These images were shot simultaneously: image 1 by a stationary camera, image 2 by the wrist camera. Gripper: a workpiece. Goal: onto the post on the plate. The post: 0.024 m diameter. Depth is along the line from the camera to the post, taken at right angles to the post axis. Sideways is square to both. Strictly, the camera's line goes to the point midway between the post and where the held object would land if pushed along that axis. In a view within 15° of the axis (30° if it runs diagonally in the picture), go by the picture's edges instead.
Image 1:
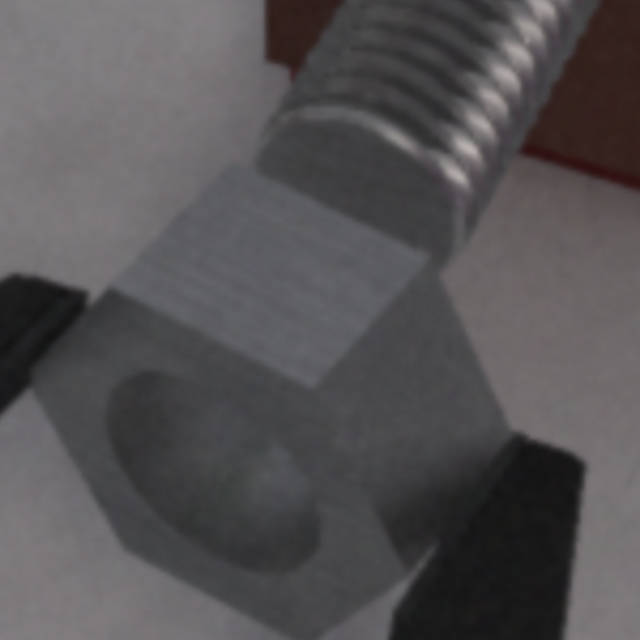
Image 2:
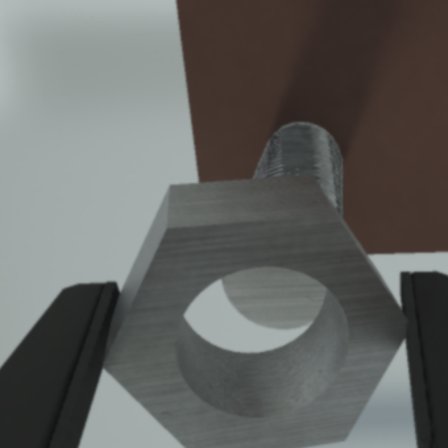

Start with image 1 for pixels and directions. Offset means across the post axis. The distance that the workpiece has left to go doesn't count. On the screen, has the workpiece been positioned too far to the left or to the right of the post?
It has been positioned too far to the right.
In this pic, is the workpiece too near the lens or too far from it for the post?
Too far
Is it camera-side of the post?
No.
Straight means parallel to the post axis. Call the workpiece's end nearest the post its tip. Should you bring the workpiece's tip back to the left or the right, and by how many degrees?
The left, 10°
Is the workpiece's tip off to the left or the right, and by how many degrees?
The right, 10°
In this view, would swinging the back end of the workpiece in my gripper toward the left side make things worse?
Yes
